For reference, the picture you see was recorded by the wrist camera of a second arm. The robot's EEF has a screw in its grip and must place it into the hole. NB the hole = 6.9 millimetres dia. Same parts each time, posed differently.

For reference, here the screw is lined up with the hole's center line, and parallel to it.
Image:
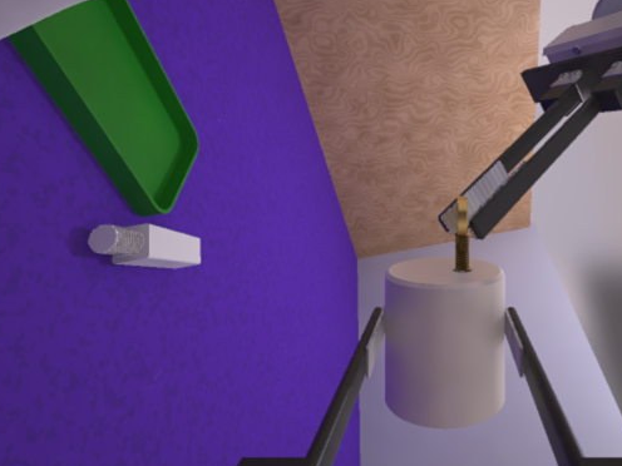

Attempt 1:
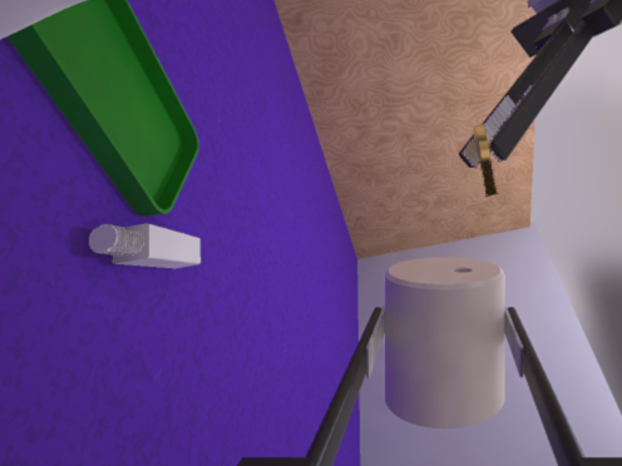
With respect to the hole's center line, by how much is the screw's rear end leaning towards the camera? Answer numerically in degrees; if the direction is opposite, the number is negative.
-3
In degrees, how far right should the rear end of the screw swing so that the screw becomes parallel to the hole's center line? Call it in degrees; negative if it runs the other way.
+11
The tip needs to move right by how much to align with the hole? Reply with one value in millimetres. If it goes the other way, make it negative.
-11.9
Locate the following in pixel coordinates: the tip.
(492, 195)

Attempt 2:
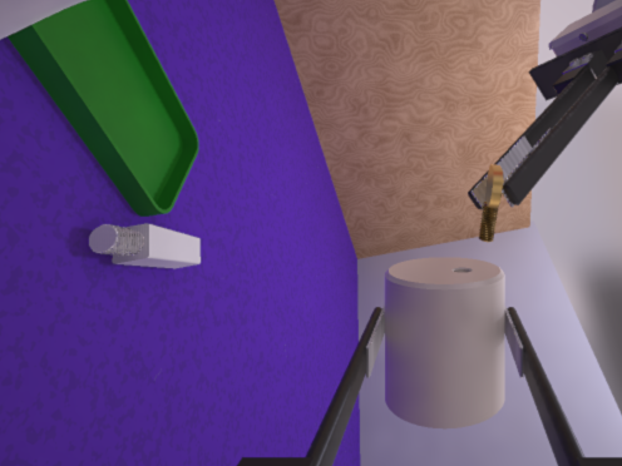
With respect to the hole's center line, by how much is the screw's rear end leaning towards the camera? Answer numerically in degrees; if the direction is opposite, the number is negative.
+11
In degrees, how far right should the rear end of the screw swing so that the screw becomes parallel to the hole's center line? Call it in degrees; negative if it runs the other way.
-8
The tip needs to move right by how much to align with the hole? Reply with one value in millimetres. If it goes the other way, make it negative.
-9.1
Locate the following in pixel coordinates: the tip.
(485, 239)

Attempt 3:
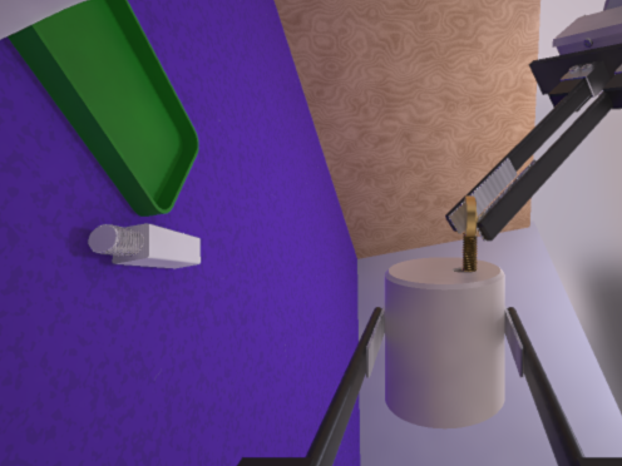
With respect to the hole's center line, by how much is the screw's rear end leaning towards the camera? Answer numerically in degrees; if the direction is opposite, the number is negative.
+3
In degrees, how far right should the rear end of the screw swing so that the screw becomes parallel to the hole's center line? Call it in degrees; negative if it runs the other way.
-1
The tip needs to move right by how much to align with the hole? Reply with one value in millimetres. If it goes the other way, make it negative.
-2.9
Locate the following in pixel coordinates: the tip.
(469, 270)

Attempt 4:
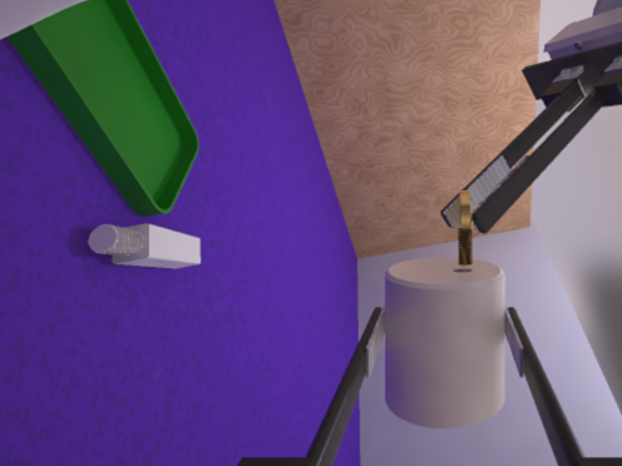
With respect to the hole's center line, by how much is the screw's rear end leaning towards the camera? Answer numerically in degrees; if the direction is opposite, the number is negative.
0
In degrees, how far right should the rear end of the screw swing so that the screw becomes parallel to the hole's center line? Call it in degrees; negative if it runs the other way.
0
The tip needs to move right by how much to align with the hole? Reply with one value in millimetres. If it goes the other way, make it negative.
-1.2
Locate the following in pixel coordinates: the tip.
(465, 264)

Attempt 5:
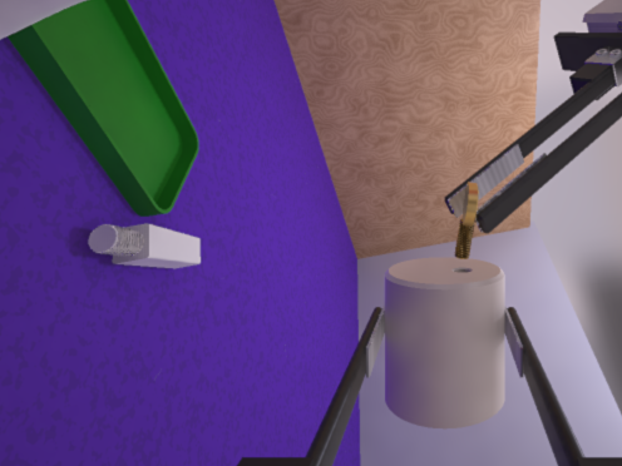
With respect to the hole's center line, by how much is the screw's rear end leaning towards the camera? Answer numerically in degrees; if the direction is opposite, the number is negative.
+11
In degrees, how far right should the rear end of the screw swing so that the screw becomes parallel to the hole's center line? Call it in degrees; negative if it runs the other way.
-9
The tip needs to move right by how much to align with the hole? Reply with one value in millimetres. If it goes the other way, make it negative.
+0.2
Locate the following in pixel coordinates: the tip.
(461, 256)
